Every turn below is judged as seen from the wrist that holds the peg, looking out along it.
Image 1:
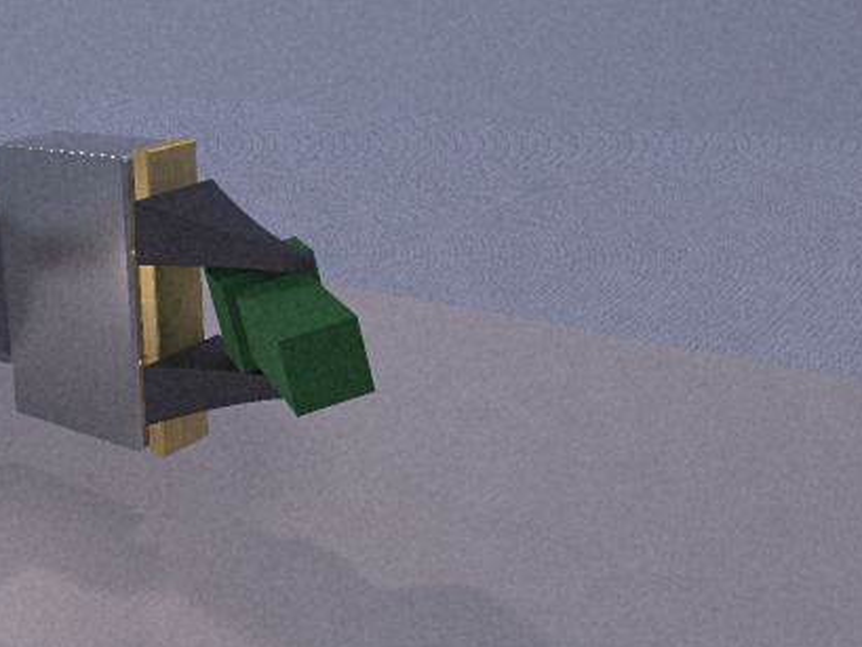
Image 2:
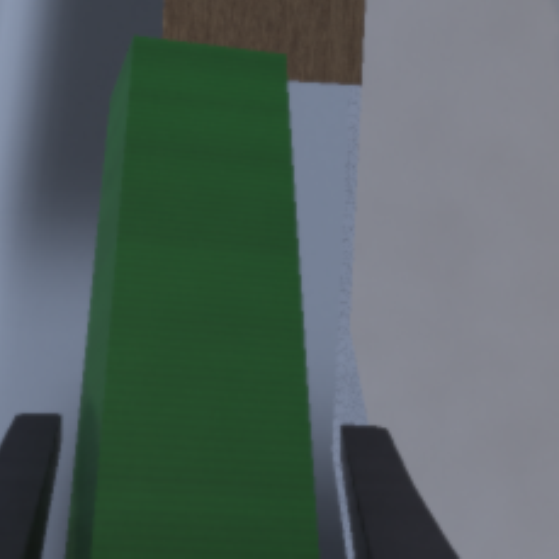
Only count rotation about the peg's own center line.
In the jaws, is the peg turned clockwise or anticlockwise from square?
clockwise
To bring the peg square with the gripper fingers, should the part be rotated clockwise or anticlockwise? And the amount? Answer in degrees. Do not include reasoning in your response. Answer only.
anticlockwise, 13°
